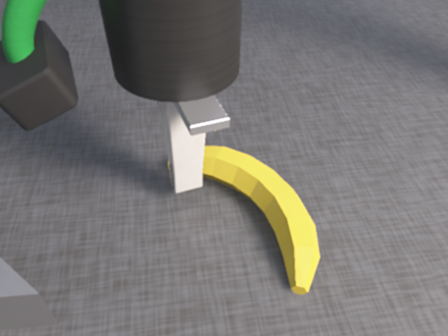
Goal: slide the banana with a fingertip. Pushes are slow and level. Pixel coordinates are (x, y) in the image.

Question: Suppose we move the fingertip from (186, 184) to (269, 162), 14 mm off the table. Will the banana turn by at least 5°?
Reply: Yes
